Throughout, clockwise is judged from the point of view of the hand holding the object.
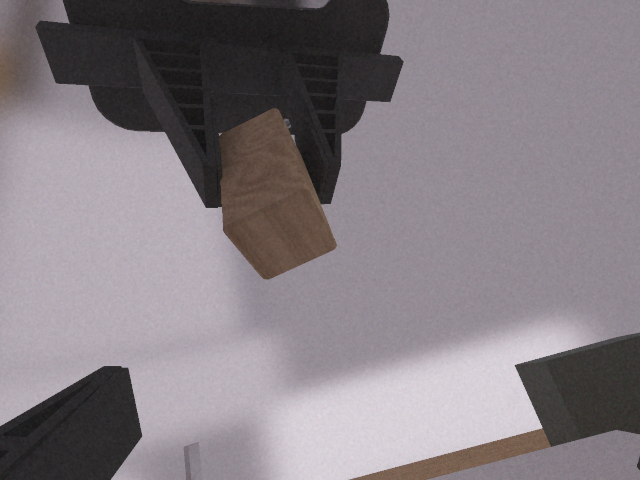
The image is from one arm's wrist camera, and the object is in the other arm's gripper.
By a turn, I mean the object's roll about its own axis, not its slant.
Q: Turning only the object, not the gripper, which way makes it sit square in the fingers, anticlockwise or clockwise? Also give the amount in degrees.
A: 30° anticlockwise
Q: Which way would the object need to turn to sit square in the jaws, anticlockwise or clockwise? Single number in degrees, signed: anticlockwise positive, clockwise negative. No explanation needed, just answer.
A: 30
